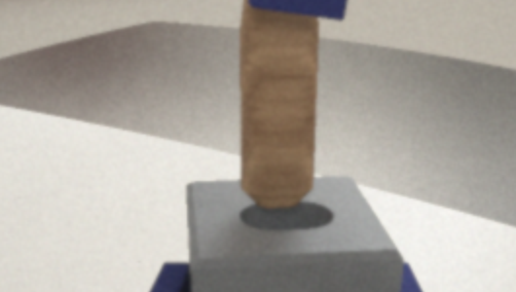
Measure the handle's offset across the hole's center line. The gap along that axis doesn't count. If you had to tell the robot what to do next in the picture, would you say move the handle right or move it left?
I'd say move it right.
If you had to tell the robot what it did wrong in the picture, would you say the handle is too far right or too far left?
I'd say it's too far left.
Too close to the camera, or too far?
Too far.
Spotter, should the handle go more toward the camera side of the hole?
Yes
